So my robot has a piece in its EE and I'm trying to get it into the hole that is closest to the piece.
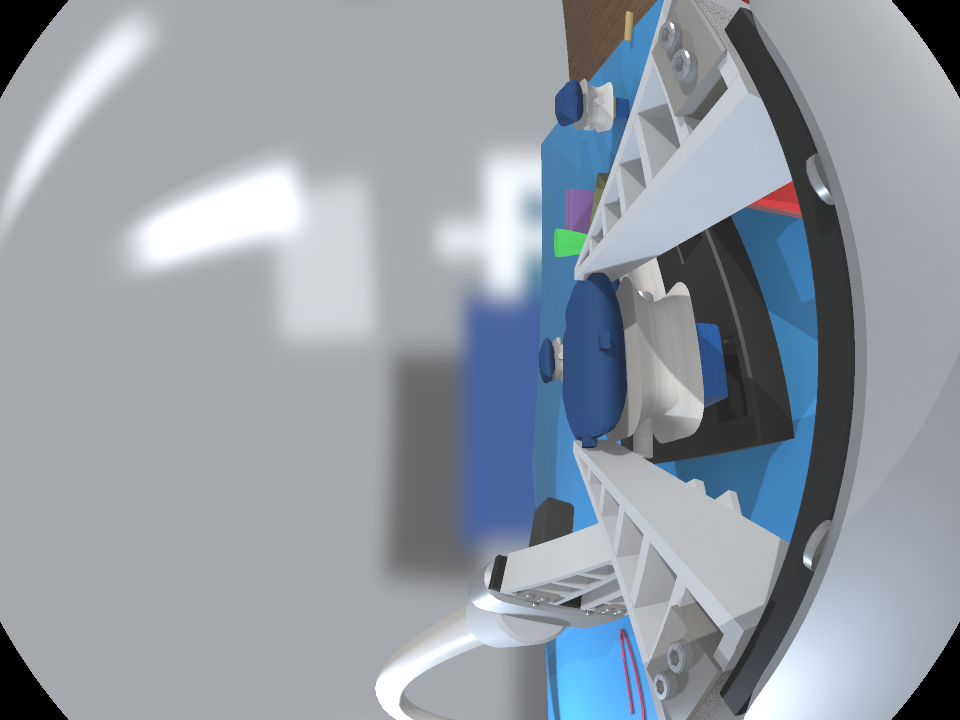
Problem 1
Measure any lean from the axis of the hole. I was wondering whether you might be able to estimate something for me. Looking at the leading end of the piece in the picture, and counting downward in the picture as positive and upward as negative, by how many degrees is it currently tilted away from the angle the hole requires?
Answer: +3.3°
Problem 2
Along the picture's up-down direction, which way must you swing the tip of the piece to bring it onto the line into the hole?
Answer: Upward
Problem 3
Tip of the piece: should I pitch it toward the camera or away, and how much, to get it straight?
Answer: Away, 3.8°
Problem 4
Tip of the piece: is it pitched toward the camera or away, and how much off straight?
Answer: Toward, 3.8°
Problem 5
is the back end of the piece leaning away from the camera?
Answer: yes
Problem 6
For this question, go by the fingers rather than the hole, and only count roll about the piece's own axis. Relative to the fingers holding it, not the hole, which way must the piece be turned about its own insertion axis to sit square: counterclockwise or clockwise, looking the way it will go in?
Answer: Clockwise
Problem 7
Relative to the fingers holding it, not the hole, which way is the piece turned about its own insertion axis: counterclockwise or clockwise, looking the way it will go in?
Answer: Counterclockwise
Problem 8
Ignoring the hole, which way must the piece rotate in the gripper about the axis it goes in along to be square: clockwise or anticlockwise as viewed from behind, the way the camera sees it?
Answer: clockwise
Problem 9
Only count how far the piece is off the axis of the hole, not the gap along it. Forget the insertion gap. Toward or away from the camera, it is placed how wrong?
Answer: Too much toward the camera
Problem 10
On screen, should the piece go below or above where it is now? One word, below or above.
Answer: below
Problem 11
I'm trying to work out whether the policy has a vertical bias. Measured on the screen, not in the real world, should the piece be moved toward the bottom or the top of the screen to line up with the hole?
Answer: Bottom
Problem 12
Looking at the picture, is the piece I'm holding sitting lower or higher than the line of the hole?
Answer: higher
